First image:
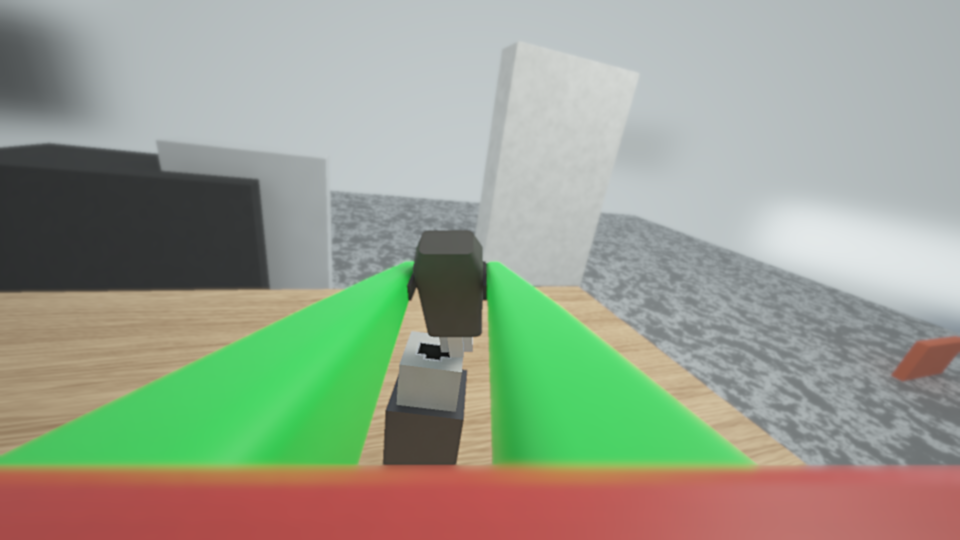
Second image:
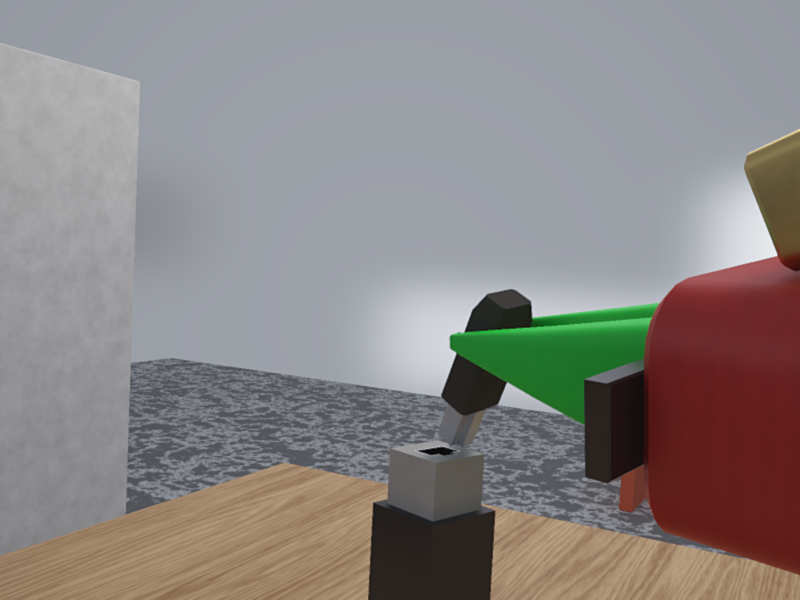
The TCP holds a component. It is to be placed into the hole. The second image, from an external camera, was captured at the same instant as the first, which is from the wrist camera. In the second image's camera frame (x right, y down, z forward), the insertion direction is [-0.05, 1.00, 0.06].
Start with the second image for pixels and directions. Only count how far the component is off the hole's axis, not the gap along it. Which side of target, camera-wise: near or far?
Far.
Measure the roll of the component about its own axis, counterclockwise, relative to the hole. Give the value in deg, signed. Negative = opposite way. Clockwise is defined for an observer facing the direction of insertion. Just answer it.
+3
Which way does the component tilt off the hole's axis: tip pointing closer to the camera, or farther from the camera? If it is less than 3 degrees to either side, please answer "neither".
Farther
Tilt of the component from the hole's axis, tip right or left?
Left
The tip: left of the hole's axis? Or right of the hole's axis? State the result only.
Right
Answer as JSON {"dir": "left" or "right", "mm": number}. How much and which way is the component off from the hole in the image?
{"dir": "right", "mm": 5.8}
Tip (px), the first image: (457, 344)
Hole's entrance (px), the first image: (434, 350)
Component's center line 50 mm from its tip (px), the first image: (448, 252)
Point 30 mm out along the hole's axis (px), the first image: (442, 278)
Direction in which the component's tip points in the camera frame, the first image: [0.00, 0.65, 0.76]
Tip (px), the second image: (455, 435)
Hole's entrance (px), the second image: (437, 451)
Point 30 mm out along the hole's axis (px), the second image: (442, 359)
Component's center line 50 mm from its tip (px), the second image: (504, 309)
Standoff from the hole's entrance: 4.1 mm
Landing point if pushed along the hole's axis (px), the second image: (455, 448)
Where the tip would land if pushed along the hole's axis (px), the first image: (456, 353)
